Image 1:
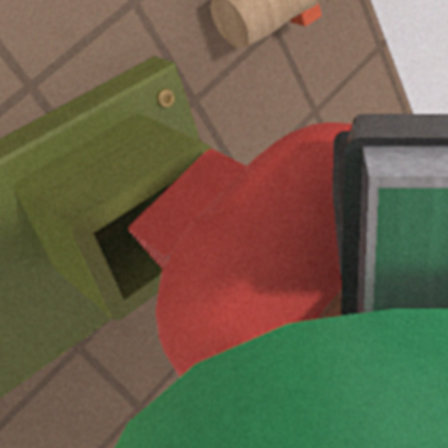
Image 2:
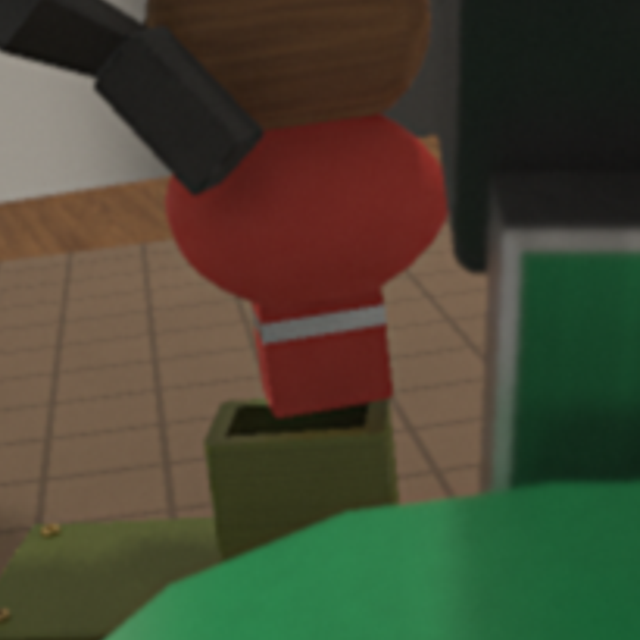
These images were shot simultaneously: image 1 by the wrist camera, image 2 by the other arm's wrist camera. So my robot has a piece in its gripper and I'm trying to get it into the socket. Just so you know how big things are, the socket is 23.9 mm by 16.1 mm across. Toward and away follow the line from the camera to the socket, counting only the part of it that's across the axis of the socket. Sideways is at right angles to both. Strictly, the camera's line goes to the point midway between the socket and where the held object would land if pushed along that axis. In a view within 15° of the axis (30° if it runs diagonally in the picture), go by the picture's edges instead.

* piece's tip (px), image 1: (185, 209)
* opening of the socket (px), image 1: (162, 231)
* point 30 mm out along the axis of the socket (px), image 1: (263, 295)
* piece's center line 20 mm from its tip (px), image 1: (251, 250)
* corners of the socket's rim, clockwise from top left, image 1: (92, 233), (200, 164), (223, 230), (124, 300)
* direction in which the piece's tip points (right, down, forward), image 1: [-0.65, -0.31, 0.69]
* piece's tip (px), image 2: (327, 396)
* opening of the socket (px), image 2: (299, 416)
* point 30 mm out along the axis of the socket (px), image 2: (280, 247)
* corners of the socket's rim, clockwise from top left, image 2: (237, 405), (370, 396), (365, 428), (224, 437)
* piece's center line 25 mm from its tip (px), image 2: (310, 257)
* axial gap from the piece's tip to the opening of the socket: 2 mm
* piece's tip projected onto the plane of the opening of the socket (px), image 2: (328, 409)
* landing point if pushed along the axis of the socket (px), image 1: (179, 205)

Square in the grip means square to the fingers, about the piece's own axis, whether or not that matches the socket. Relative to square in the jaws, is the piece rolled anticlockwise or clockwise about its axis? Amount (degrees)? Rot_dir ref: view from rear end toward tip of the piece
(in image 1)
31° anticlockwise

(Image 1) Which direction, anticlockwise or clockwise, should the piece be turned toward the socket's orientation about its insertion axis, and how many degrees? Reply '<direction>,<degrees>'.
clockwise,15

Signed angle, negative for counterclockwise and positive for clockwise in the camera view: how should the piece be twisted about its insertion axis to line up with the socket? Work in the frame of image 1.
15°

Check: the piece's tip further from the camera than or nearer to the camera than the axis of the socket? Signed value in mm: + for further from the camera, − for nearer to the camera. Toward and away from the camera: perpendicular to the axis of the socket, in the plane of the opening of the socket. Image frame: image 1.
0

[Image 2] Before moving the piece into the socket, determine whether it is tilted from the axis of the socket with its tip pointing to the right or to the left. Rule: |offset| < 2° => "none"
none
